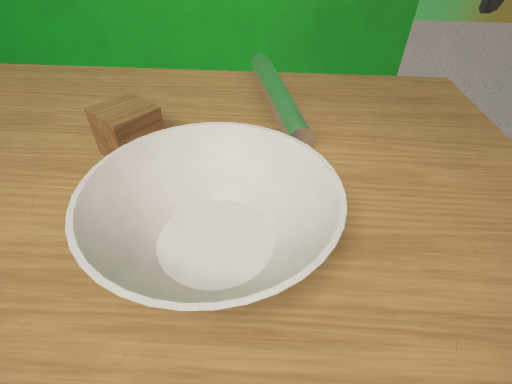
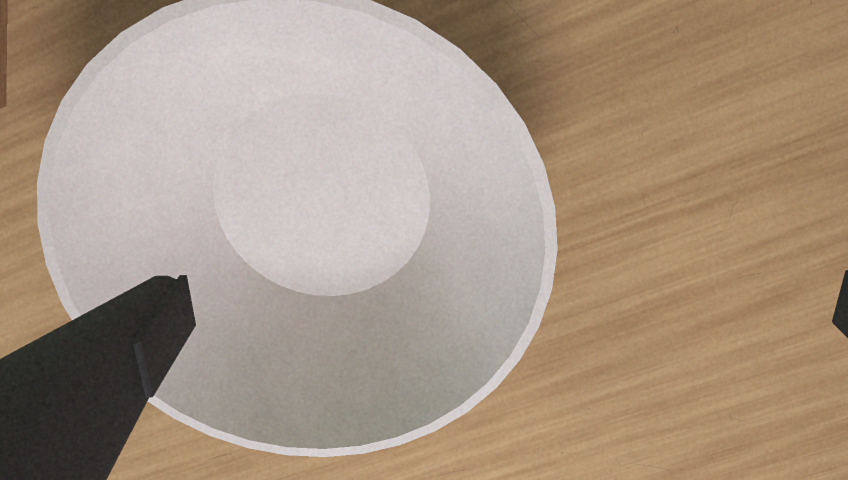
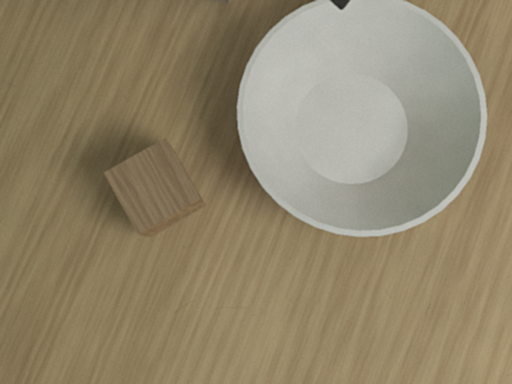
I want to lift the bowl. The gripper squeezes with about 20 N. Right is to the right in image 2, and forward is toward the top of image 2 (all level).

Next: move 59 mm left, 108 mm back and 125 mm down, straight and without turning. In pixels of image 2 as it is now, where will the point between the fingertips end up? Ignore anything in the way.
(307, 379)

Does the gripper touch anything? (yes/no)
yes

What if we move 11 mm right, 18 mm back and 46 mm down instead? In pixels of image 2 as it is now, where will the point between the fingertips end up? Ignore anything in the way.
(538, 267)

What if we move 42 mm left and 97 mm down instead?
(325, 122)

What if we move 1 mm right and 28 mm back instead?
(505, 446)

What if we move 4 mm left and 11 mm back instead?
(481, 358)

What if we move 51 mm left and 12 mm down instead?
(194, 257)

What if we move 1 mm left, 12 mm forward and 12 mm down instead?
(504, 192)

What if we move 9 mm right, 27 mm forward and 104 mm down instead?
(513, 15)
